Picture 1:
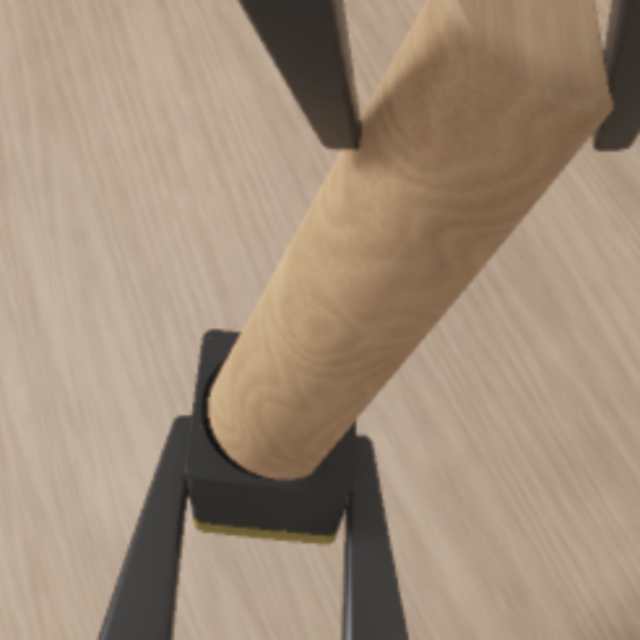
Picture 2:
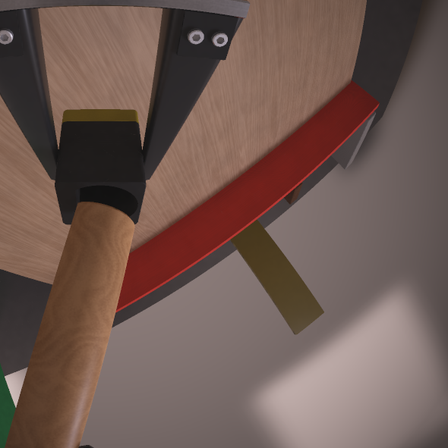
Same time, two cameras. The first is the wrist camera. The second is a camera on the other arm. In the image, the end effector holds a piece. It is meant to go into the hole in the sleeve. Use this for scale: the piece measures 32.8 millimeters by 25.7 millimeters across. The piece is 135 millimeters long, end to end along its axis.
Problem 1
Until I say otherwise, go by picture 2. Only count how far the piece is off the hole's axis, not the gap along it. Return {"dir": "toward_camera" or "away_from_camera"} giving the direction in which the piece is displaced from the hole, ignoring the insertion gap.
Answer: {"dir": "toward_camera"}
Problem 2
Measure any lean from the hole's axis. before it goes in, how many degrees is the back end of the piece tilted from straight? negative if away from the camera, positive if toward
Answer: -5°
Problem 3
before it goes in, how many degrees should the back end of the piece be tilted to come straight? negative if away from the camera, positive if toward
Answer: +5°
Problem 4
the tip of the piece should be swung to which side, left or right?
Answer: left
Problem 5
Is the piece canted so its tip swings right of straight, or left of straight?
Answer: Right
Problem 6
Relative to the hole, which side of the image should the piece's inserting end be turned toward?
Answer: Left
